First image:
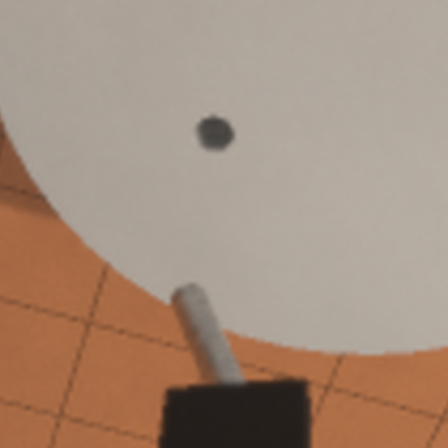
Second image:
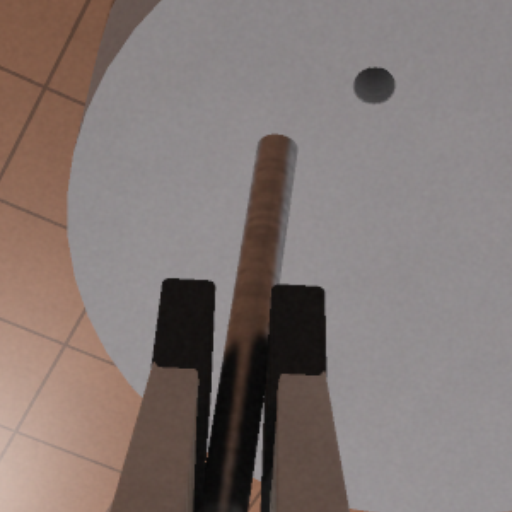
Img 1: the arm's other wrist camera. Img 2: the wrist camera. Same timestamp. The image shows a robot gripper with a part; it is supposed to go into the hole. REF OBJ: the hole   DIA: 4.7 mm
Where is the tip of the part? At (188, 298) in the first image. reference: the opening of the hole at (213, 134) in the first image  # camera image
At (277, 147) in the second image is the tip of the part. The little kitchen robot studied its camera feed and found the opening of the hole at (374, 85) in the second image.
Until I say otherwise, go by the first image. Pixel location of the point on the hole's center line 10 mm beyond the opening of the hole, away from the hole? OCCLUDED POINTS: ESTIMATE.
(209, 172)
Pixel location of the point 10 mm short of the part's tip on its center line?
(210, 350)
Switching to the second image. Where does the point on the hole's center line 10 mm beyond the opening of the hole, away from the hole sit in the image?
(378, 131)
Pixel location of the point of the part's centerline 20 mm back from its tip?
(253, 309)
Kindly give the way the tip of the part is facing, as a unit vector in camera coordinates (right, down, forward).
[0.12, -0.76, 0.64]
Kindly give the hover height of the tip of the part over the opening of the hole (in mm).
19.9
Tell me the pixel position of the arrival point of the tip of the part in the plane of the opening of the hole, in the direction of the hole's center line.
(280, 54)
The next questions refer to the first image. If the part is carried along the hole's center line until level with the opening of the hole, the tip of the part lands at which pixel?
(198, 213)
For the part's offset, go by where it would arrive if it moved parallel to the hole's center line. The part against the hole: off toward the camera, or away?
away
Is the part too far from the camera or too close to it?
Too far from the camera, by 11.5 mm.
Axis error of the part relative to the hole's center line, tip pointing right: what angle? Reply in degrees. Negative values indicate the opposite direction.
-18.0
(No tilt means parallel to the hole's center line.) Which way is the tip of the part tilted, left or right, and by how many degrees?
Left, 18.0 degrees
